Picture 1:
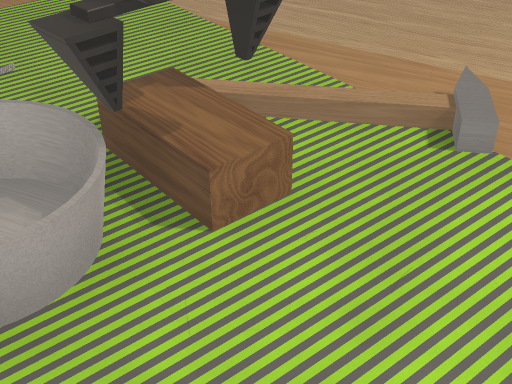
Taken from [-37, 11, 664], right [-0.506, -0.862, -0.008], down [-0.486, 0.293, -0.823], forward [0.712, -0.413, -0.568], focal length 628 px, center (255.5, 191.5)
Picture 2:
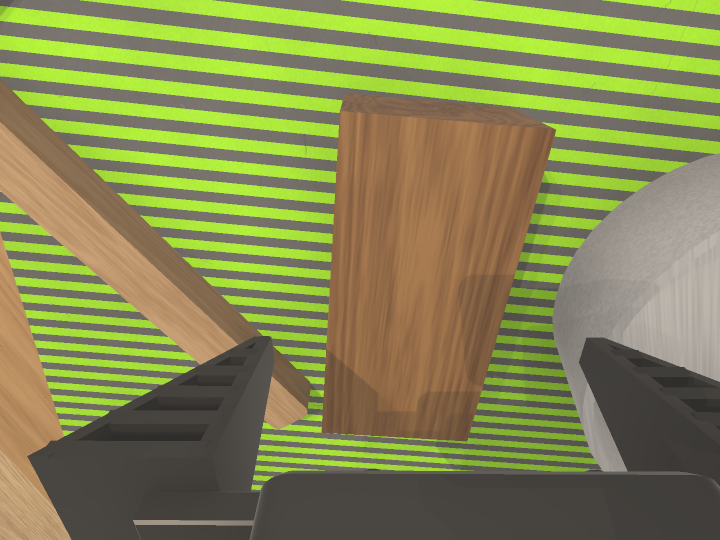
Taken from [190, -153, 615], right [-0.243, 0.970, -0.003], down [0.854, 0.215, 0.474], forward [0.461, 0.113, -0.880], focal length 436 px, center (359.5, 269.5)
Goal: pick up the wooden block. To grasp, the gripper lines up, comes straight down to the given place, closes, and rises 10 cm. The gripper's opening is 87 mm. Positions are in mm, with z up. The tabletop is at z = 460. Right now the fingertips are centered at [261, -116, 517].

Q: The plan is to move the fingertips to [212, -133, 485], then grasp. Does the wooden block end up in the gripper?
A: Yes.
